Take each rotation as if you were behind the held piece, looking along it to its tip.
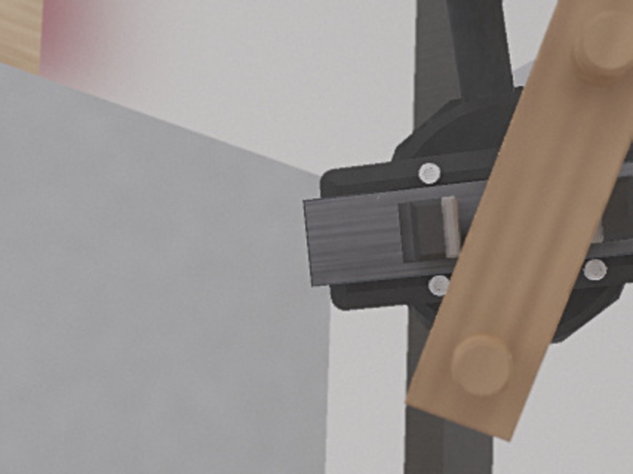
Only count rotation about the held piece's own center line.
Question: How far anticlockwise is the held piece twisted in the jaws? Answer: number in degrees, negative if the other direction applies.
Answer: 26
